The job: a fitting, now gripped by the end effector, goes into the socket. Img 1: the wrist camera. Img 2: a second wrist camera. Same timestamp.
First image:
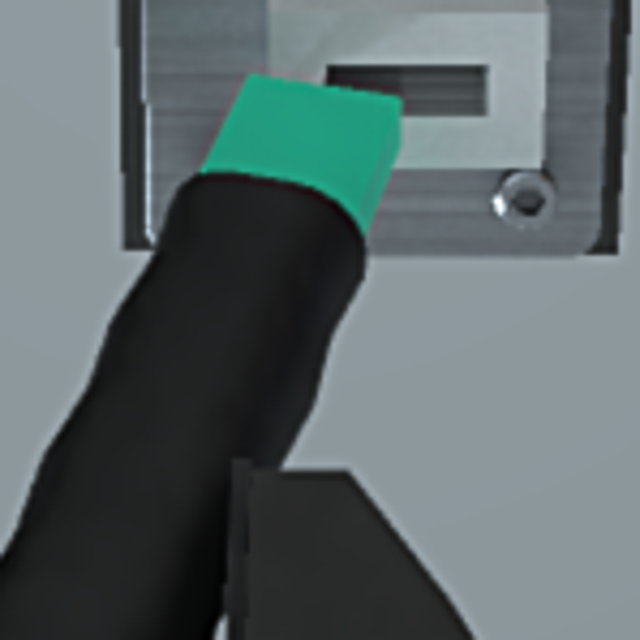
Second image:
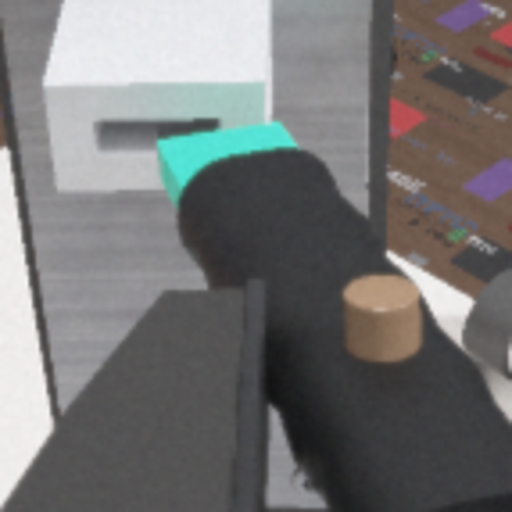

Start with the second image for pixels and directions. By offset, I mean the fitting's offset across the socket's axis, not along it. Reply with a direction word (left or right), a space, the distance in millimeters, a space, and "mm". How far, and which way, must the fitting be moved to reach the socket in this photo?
left 5.2 mm

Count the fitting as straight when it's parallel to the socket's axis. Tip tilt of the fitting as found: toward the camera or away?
As found, the tip is tilted 16° away from the camera.

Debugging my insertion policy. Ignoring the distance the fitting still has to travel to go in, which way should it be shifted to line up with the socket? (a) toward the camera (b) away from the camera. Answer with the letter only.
b

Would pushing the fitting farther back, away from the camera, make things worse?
No

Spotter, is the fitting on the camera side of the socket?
Yes

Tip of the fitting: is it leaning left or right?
Left.

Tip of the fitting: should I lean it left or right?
Right.
